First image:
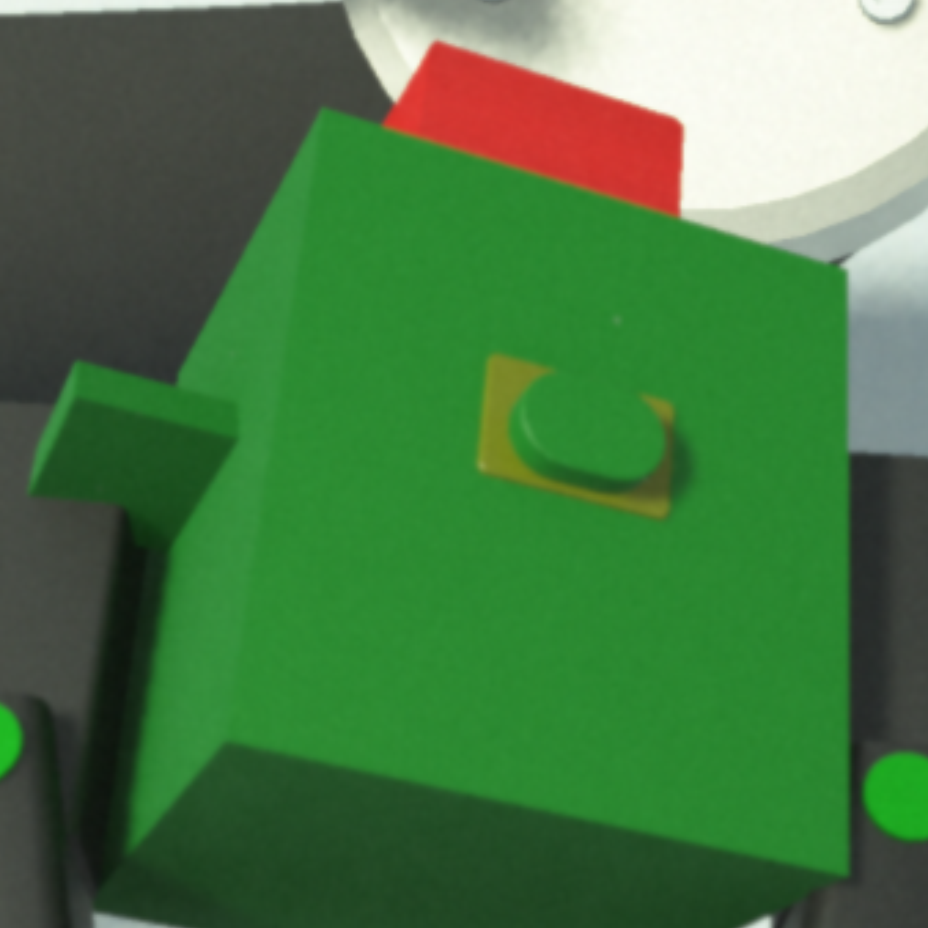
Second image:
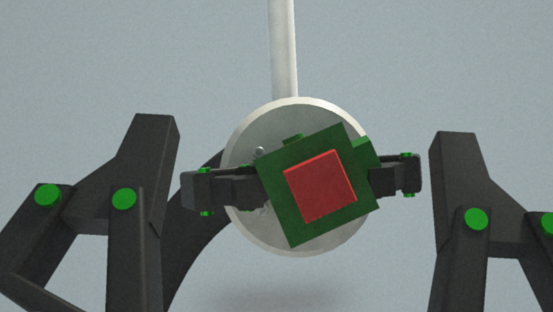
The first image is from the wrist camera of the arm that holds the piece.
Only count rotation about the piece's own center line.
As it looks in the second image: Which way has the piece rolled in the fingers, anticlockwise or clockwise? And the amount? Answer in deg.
anticlockwise, 19°
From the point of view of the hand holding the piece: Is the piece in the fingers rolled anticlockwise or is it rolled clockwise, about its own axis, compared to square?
clockwise
